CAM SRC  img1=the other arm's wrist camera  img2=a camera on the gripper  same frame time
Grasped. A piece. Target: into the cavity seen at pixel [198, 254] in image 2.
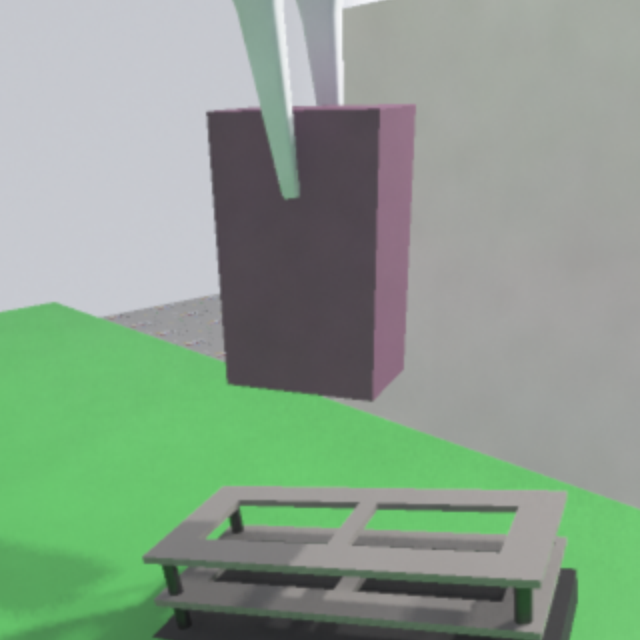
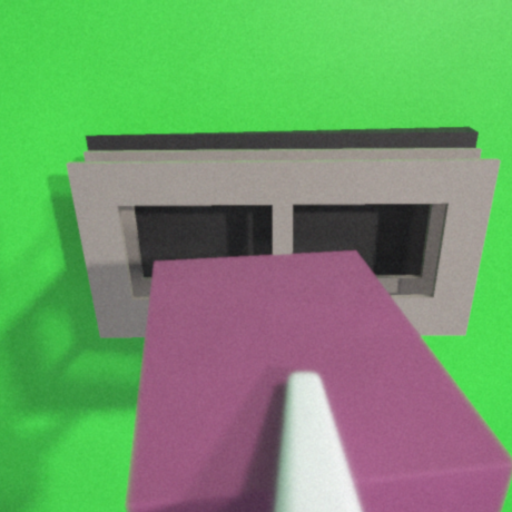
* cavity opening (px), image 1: [279, 520]
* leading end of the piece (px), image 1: [316, 377]
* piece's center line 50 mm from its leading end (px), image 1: [314, 191]
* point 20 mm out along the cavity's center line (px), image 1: [268, 463]
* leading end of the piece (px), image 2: [258, 314]
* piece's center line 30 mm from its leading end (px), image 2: [277, 388]
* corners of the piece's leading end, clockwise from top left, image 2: [154, 260], [355, 250], [346, 360], [167, 374]
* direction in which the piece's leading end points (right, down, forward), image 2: [-0.14, -0.51, 0.85]
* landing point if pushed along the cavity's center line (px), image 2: [261, 245]
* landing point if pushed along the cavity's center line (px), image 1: [337, 518]
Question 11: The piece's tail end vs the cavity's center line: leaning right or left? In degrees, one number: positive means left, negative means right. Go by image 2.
-8
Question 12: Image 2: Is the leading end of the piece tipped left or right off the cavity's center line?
left
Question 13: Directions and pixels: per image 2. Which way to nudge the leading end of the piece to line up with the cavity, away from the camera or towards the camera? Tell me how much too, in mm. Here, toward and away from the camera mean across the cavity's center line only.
away, 7.1 mm
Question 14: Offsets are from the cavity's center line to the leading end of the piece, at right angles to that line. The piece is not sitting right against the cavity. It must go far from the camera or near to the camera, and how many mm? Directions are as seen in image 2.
Far from the camera, by 7.1 mm.
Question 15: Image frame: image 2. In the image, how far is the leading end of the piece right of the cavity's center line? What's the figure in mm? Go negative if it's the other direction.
18.6
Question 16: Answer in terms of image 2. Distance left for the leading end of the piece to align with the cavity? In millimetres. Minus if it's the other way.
18.6
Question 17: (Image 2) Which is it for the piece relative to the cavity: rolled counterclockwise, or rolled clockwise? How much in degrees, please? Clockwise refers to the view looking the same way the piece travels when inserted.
0°
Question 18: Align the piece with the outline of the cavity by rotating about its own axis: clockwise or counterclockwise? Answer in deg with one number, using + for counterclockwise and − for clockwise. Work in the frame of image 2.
0
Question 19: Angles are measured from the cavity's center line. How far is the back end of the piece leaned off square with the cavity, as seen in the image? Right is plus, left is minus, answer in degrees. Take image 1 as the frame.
7°
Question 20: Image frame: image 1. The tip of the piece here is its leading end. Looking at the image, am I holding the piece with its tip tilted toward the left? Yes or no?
Yes
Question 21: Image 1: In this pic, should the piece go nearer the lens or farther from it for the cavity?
Farther
